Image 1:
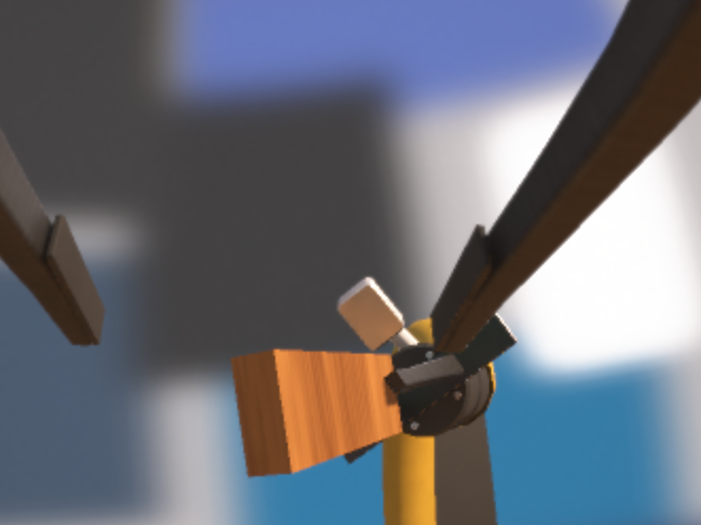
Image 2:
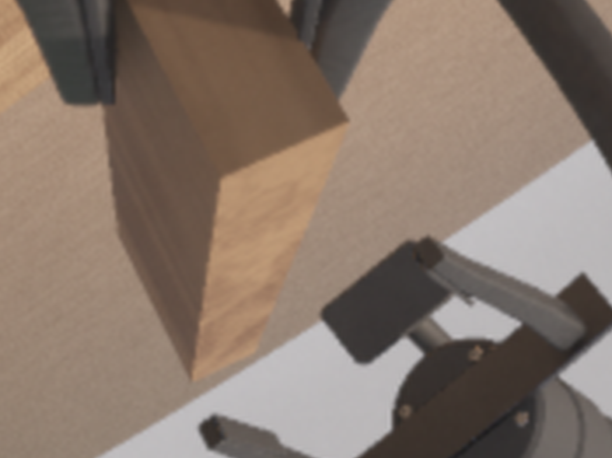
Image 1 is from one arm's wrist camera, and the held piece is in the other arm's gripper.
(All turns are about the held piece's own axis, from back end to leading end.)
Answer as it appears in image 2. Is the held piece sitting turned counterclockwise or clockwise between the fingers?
Counterclockwise
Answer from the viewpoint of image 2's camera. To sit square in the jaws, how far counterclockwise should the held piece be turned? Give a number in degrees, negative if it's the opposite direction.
-27
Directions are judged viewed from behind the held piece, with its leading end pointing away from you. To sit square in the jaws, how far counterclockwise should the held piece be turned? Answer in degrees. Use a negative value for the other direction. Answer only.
-27
